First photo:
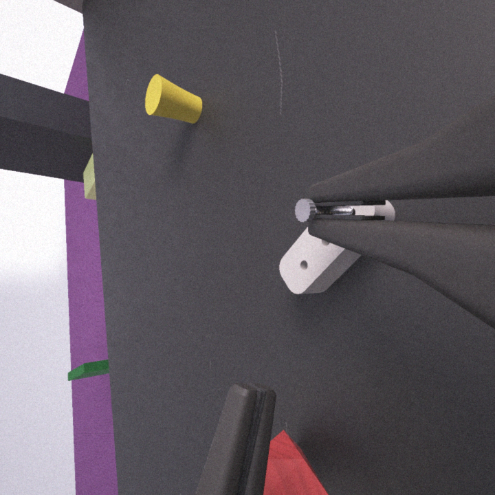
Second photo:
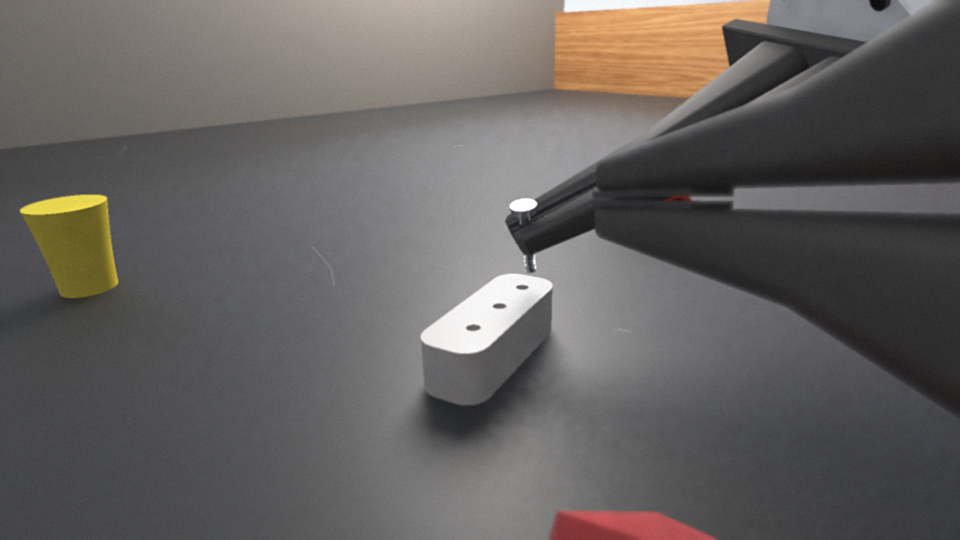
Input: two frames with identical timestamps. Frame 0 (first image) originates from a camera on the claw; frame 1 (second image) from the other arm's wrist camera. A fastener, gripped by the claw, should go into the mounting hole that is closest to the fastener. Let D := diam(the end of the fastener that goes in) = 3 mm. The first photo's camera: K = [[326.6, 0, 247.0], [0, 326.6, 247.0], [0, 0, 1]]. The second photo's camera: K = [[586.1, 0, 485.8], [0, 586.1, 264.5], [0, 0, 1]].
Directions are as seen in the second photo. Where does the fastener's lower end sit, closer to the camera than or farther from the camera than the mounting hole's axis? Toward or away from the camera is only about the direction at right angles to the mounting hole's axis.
Farther
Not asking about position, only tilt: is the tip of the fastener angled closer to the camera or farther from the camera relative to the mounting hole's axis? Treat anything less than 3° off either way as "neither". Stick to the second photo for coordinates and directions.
Farther
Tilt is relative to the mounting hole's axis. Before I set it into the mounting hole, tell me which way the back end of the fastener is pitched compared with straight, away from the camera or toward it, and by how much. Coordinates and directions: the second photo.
Toward the camera by 9°
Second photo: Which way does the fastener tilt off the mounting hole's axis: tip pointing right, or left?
Right
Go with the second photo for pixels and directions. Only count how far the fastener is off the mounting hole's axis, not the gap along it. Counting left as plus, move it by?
2.5 mm
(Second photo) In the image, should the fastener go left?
Yes
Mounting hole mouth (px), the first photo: (350, 213)
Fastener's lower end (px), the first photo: (349, 210)
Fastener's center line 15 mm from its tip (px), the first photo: (317, 210)
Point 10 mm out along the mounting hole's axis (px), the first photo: (333, 209)
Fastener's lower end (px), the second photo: (530, 270)
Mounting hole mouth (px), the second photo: (522, 287)
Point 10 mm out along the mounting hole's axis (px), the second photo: (522, 255)
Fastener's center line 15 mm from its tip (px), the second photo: (525, 224)
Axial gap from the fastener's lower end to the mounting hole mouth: 4.7 mm
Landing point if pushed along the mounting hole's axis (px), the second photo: (530, 285)
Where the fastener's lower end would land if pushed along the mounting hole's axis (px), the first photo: (357, 212)
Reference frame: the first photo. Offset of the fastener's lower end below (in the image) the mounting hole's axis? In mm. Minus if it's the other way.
-0.9
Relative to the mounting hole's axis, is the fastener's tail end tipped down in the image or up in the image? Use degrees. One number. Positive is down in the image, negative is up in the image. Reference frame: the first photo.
+8
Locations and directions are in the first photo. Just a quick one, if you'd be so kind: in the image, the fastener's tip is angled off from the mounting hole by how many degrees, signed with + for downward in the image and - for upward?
-8°
